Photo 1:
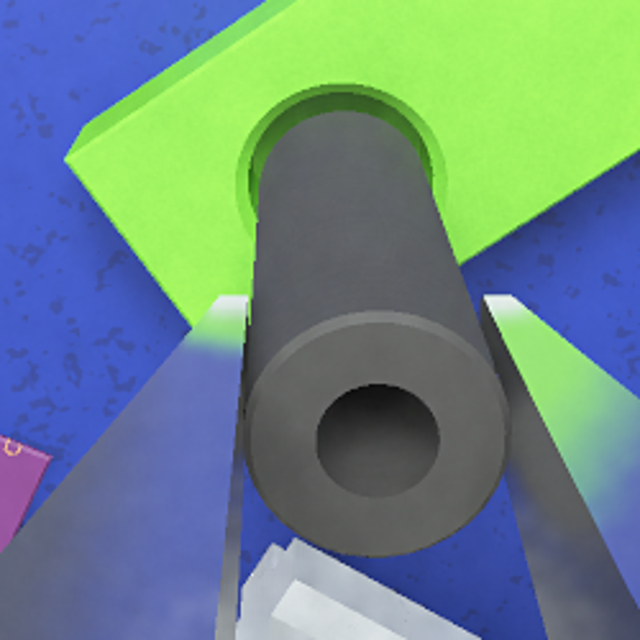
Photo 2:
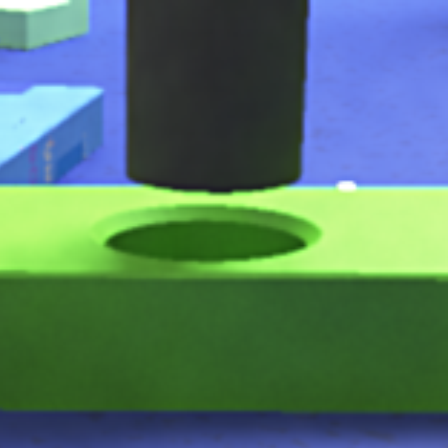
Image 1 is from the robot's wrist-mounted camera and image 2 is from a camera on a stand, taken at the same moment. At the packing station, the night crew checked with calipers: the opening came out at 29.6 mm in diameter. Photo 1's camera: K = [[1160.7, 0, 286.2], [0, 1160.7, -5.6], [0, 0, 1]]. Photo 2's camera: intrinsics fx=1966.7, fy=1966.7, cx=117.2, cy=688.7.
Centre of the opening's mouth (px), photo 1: [341, 186]
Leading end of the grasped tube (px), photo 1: [343, 192]
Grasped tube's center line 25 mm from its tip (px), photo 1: [352, 258]
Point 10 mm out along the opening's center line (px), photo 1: [344, 208]
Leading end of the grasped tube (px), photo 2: [213, 174]
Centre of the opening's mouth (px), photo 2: [205, 231]
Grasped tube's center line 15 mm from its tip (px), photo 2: [216, 65]
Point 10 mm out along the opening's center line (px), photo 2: [207, 161]
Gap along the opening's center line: 7.9 mm
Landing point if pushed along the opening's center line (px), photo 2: [212, 228]
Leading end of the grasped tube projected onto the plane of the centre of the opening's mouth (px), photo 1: [340, 174]
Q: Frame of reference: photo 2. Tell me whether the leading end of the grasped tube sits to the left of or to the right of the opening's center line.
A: Right
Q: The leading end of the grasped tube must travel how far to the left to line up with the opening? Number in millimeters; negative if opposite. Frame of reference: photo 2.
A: +0.9
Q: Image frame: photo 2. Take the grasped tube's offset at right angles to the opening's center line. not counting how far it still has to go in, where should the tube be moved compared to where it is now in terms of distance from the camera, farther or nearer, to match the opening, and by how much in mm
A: nearer, 1.6 mm
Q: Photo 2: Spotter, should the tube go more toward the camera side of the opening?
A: Yes
